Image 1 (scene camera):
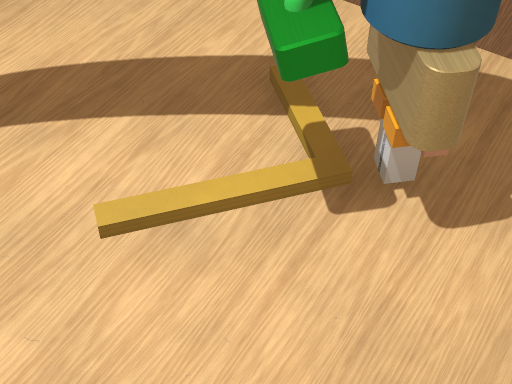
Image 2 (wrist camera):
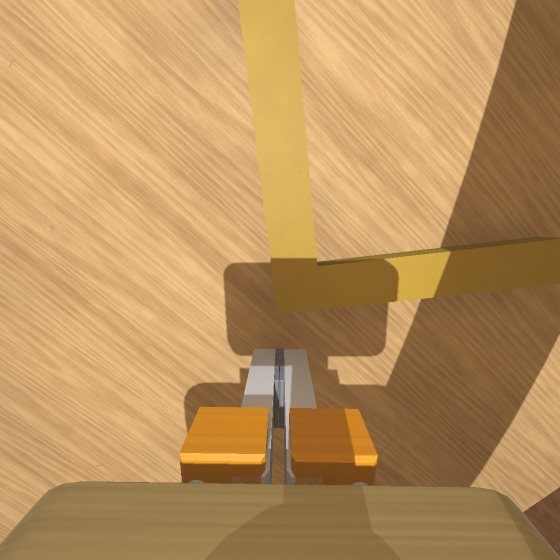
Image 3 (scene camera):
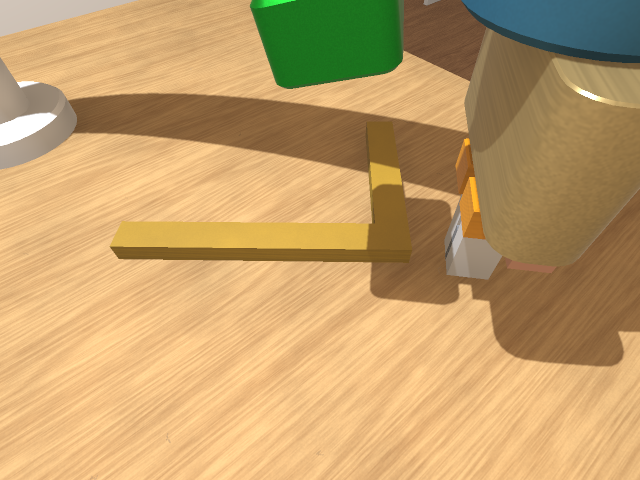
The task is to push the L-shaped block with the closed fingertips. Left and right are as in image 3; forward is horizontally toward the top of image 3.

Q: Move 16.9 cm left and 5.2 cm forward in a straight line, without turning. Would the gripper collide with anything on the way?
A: Yes.
